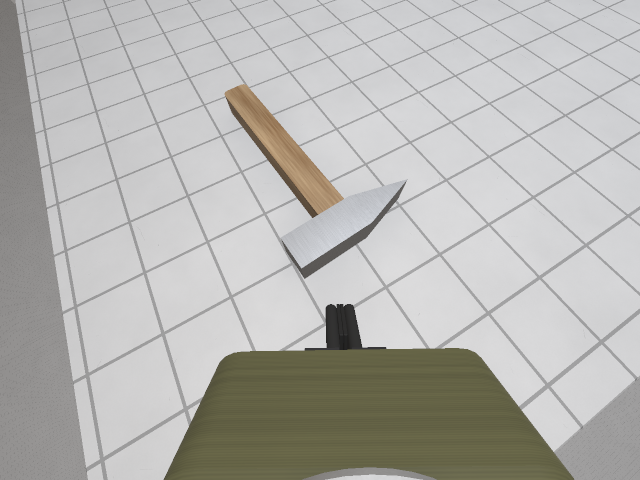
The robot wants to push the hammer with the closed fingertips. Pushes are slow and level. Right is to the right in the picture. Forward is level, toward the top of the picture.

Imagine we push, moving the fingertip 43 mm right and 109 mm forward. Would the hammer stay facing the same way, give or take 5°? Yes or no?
No
